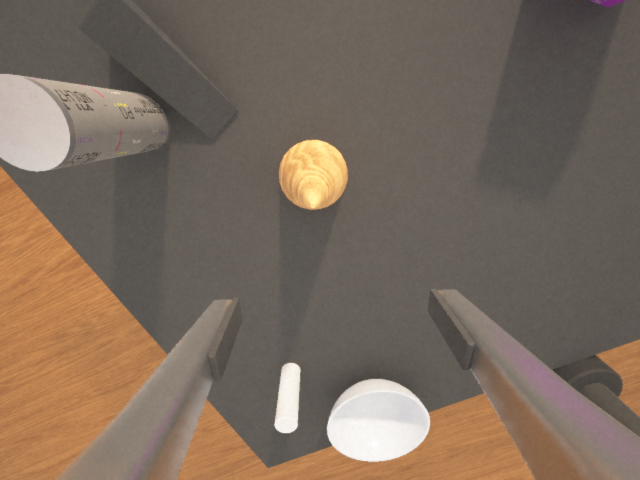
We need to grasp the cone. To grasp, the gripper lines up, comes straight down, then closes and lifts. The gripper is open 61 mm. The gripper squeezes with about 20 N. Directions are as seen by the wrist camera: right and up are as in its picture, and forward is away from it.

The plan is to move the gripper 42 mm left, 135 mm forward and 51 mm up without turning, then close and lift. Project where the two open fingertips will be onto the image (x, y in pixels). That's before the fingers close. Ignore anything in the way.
(233, 203) and (311, 199)

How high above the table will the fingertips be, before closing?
97 mm

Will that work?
No

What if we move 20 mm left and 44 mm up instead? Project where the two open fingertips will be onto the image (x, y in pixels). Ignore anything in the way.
(179, 173) and (366, 165)

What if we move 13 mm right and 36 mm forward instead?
(292, 289) and (428, 283)

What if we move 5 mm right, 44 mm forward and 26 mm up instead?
(276, 232) and (405, 227)

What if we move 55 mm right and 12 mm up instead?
(409, 271) and (595, 263)

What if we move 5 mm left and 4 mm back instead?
(221, 310) and (416, 302)

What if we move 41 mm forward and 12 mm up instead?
(264, 262) and (396, 256)

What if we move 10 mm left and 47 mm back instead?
(105, 373) and (471, 356)
